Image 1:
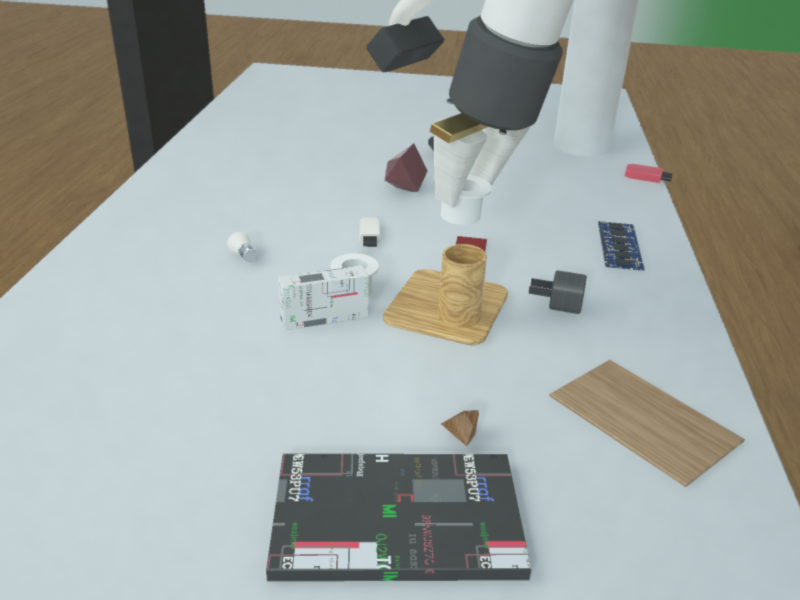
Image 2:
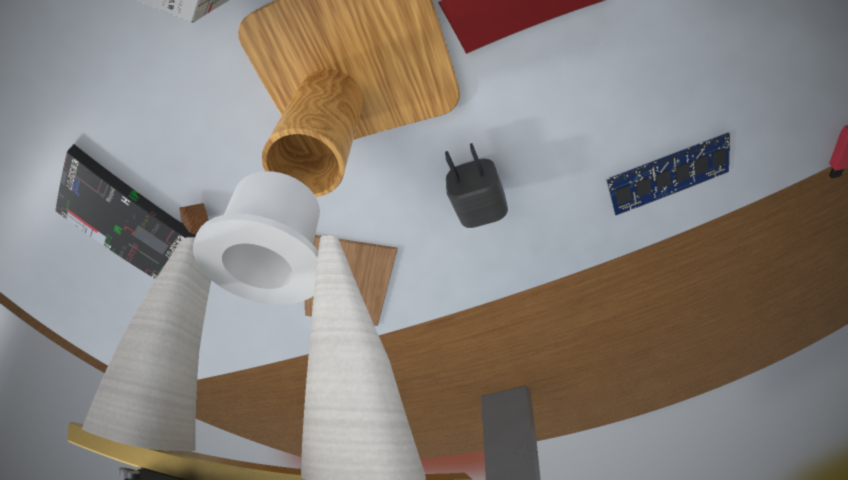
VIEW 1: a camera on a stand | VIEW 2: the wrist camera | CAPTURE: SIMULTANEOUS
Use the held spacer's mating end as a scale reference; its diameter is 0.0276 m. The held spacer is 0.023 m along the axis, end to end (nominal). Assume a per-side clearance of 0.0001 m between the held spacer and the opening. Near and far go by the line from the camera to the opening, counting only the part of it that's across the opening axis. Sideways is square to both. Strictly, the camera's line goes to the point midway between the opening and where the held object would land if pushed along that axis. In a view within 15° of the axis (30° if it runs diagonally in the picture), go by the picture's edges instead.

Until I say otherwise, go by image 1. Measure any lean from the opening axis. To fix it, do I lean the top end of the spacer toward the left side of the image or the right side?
Left side
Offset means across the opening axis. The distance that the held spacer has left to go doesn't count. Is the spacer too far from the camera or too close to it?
Too far from the camera, by 3 mm.
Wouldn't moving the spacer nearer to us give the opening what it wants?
Yes
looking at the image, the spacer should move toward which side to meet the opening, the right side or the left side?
the right side
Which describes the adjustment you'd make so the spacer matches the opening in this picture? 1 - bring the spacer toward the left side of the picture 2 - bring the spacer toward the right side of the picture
2
